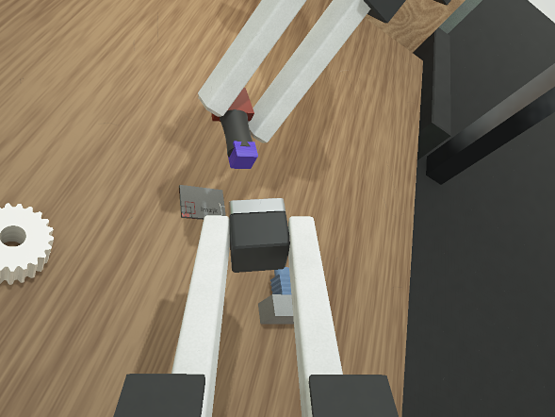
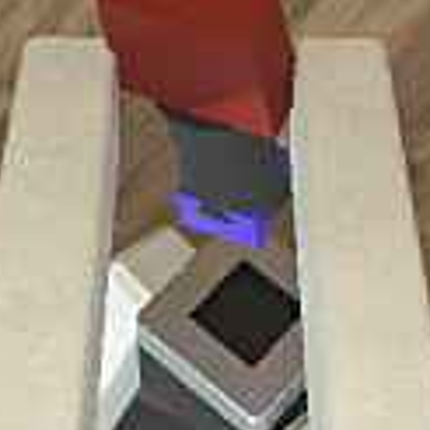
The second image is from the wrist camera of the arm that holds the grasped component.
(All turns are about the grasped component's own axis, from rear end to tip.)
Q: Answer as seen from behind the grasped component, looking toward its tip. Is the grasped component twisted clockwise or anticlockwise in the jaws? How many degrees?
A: Clockwise, 25.2 deg
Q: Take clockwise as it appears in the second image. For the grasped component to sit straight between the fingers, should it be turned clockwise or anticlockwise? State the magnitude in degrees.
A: Anticlockwise, 25.2 deg
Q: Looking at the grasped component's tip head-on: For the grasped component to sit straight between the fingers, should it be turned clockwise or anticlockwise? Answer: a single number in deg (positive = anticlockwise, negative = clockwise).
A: -25.2
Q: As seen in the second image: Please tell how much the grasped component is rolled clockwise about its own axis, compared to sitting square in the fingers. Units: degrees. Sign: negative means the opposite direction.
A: 25.2
